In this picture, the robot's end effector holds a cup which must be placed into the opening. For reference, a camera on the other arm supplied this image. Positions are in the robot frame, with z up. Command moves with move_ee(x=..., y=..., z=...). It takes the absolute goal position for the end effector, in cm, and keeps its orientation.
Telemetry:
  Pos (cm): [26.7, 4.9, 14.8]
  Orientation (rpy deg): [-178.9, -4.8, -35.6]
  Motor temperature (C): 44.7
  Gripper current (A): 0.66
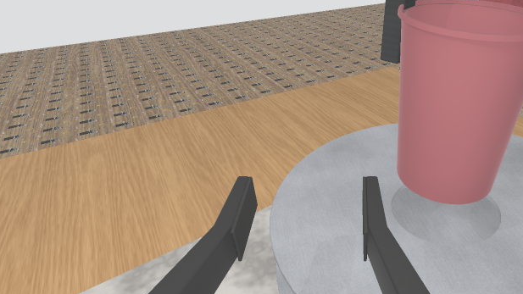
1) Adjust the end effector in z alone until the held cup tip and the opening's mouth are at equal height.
move_ee(x=26.7, y=4.9, z=12.2)
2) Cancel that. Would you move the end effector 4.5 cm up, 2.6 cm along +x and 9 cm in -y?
move_ee(x=29.3, y=-4.1, z=19.3)
